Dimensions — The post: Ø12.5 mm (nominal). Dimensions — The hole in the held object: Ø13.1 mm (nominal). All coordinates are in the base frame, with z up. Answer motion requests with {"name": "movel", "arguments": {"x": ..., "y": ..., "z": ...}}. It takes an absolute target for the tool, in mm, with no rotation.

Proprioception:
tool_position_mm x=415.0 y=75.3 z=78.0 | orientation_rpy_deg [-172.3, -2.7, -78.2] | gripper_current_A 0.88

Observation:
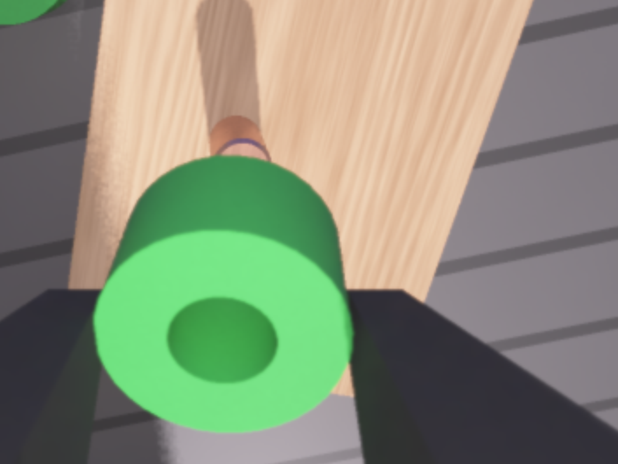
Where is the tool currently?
x=415.0 y=75.3 z=78.0

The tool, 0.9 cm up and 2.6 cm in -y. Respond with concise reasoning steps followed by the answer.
Now at x=415.0 y=75.3 z=78.0
Move by x=0.0 y=-26.0 z=9.0
x: 415.0 + 0.0 = 415.0
y: 75.3 - 26.0 = 49.3
z: 78.0 + 9.0 = 87.0
Final answer: {"name": "movel", "arguments": {"x": 415.0, "y": 49.3, "z": 87.0}}
